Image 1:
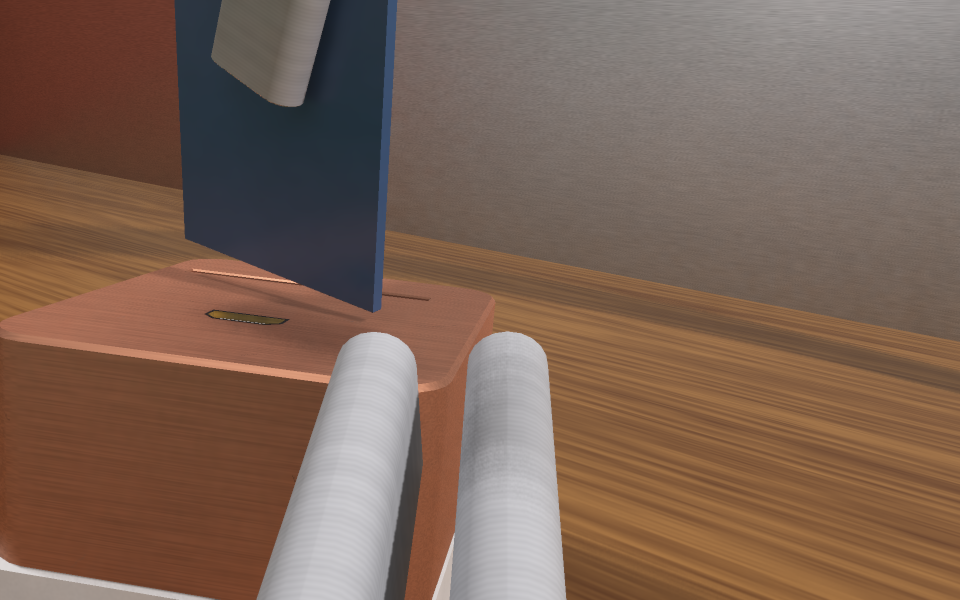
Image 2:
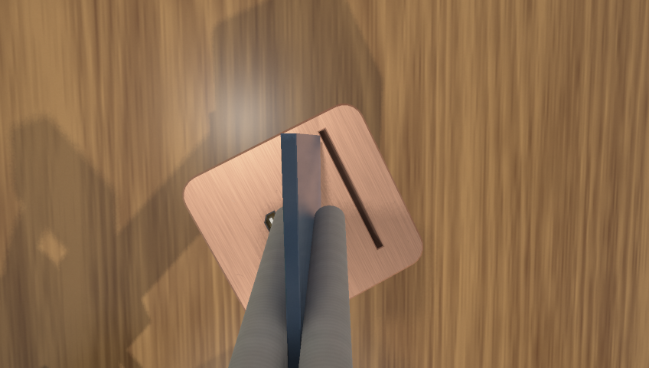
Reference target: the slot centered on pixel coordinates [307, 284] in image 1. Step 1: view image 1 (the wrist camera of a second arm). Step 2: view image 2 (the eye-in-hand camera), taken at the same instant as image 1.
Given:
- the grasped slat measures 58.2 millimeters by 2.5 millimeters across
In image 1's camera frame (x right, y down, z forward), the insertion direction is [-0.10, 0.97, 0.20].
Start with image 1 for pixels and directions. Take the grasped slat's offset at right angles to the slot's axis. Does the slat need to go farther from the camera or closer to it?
Farther from the camera, by 15.2 mm.

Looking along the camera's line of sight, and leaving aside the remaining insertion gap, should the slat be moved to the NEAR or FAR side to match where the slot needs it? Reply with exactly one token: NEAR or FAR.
FAR
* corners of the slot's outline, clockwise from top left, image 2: (318, 131), (325, 128), (383, 245), (377, 249)

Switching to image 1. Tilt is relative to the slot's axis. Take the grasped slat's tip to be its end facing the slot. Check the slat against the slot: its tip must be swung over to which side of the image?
Left

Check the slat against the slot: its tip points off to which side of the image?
Right
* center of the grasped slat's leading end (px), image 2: (318, 205)
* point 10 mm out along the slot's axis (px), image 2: (356, 191)
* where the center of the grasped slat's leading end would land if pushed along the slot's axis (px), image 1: (274, 296)
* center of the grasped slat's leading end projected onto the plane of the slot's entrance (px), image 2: (316, 204)

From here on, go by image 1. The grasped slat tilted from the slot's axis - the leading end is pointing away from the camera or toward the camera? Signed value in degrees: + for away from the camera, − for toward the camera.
11

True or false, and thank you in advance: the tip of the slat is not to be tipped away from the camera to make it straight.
True
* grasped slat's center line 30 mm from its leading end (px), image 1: (275, 135)

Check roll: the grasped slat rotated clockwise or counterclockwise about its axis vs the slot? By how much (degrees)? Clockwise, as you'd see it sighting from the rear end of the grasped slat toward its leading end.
clockwise, 26°

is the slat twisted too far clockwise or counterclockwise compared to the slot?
clockwise
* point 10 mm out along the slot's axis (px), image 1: (309, 243)
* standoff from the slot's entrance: 5.6 mm
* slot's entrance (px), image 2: (351, 190)
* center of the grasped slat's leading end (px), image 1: (275, 272)
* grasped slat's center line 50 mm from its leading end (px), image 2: (308, 243)

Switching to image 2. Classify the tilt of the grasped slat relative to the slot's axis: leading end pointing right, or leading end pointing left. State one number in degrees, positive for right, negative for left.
9

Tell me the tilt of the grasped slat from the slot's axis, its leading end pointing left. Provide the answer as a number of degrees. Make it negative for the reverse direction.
-9
